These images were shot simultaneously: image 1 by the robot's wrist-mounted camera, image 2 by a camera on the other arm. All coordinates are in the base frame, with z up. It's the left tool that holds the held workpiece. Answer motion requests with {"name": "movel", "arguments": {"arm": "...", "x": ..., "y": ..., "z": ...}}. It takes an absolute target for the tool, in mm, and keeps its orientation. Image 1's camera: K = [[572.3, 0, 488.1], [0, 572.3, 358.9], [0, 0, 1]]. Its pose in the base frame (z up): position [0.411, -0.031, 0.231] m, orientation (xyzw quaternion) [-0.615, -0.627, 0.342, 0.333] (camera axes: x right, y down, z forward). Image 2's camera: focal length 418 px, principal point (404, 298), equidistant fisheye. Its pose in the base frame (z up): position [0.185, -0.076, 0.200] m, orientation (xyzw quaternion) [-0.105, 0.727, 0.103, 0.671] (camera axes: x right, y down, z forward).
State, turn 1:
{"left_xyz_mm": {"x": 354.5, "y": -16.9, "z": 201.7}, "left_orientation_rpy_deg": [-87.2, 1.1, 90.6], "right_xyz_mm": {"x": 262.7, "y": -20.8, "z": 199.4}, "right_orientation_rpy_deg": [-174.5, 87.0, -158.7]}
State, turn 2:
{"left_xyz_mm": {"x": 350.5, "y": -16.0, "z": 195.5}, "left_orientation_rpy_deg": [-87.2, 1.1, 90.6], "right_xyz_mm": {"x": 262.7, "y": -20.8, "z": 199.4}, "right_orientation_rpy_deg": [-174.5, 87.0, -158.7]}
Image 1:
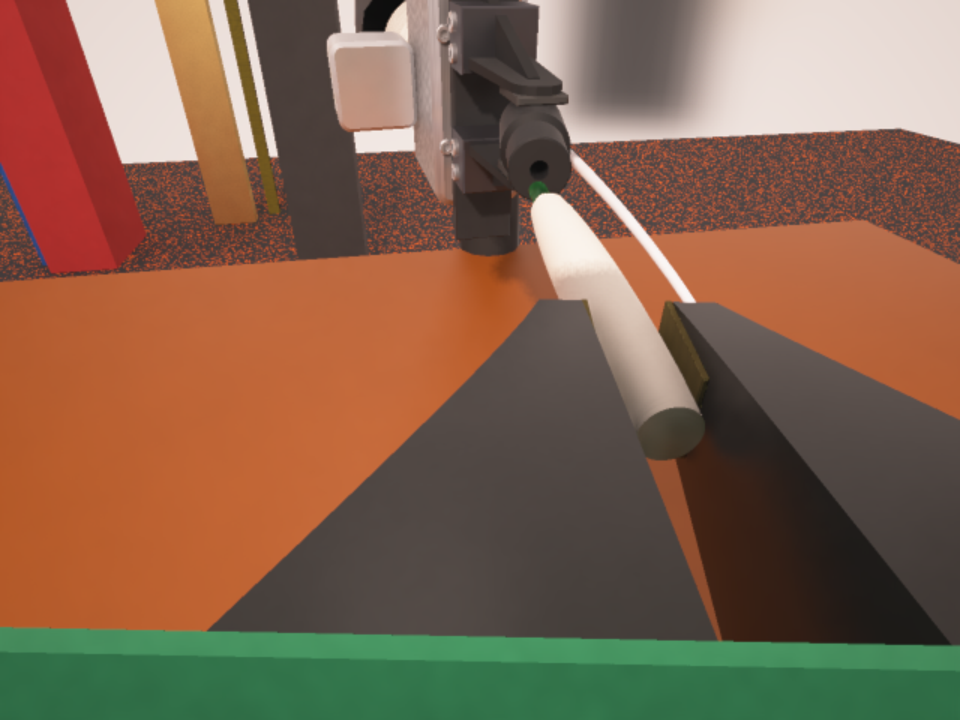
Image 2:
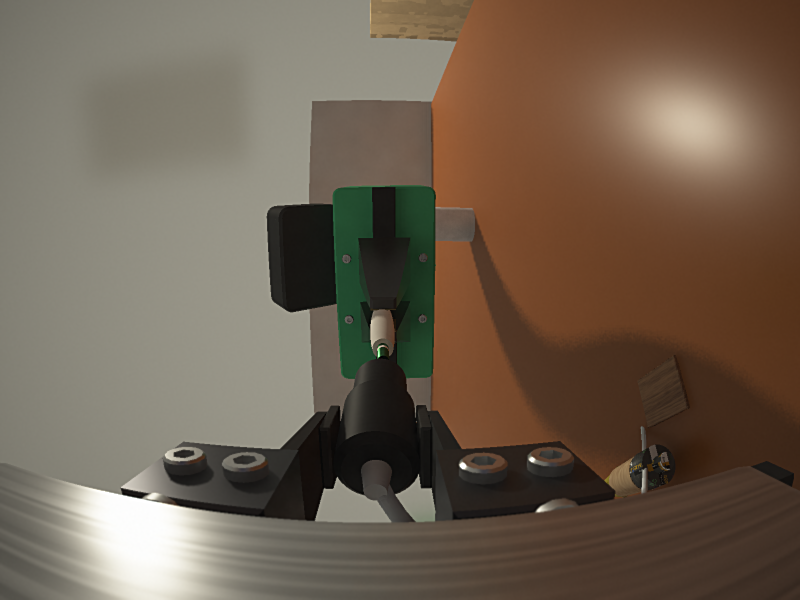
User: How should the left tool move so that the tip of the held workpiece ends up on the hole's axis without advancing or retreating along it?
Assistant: {"name": "movel", "arguments": {"arm": "left", "x": 350.5, "y": -14.9, "z": 196.0}}
